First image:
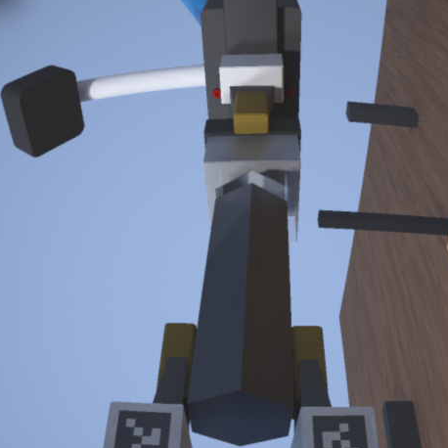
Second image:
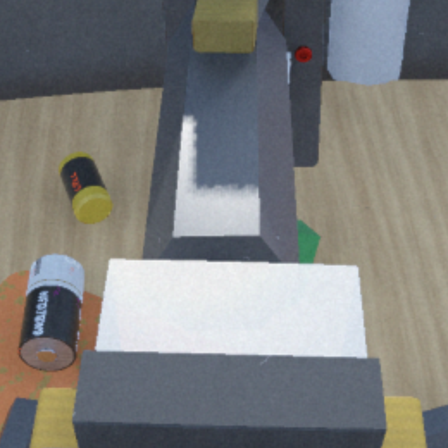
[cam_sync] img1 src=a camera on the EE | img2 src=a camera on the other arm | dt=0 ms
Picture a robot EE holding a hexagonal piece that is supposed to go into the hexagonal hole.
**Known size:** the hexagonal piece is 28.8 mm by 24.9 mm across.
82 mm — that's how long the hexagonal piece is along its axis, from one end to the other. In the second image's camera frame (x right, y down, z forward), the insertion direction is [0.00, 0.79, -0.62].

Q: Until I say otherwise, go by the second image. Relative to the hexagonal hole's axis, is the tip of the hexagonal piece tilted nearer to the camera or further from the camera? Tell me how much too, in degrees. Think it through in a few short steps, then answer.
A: Tip at (219, 285)
50 mm back along its center line: (224, 116)
If it were straight, that would be at (226, 120)
The difference has a component of 3.7 px nearer to the camera
At about 3.68 px/mm, that's 3.7 / 3.68 = 1.0 mm
Its tail end leans asin(1.0 / 50) = 1° that way, so its tip points further from the camera
Final answer: Further, 1°
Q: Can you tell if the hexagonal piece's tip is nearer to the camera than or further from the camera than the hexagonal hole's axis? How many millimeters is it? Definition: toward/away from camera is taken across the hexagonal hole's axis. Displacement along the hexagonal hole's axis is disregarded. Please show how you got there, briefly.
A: The second image: tip at (219, 285), hexagonal hole at (231, 331)
The first image: tip at (250, 216), hexagonal hole at (253, 205)
Let g be the gap along the axis, d the offset away from the second image's camera, and s the offset to the right in the second image
s ≈ -2.4 mm
In the second image it looks 8.1 mm out along the axis: 0.76 g - 0.65 d - 0.01 s = 8.1
In the first image it looks -0.8 mm across the axis (right is positive): 1.0 d + 0.04 s = -0.8
Solving: g = 10.0 mm, d = -0.7 mm
Final answer: Nearer, 0.7 mm
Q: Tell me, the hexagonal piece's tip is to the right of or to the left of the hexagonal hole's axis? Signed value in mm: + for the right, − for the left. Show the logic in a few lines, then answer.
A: Tip at (219, 285), hexagonal hole at (231, 331)
Gap along the axis ≈ 10.0 mm
Pushed straight in, it lands at (217, 328)
Its miss has a component of 14.3 px to the left
Scale that way ≈ 5.88 px/mm
Offset = 14.3 / 5.88 = 2.4 mm
Final answer: -2.4
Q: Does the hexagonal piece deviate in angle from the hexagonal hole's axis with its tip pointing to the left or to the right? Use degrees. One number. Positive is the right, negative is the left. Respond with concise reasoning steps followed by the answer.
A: Tip at (219, 285)
50 mm back along its center line: (224, 116)
If it were straight, that would be at (226, 120)
The difference has a component of 2.4 px to the left
At about 4.59 px/mm, that's 2.4 / 4.59 = 0.5 mm
Its tail end leans asin(0.5 / 50) = 1° that way, so its tip points to the right
Final answer: +1
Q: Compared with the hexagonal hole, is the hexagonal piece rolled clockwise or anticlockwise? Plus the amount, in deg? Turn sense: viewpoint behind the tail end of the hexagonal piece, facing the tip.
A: Clockwise, 3°
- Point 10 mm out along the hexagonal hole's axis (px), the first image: (253, 221)
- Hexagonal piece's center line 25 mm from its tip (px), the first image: (248, 263)
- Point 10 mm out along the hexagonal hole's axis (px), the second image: (233, 288)
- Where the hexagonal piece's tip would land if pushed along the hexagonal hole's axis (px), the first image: (251, 199)
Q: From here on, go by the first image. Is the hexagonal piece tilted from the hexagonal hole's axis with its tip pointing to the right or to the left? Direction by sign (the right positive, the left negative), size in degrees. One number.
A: +1
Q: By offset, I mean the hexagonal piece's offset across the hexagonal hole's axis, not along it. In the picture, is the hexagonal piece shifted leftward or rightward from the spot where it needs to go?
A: It's shifted leftward.
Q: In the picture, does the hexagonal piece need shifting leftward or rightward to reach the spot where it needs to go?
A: It needs shifting rightward.
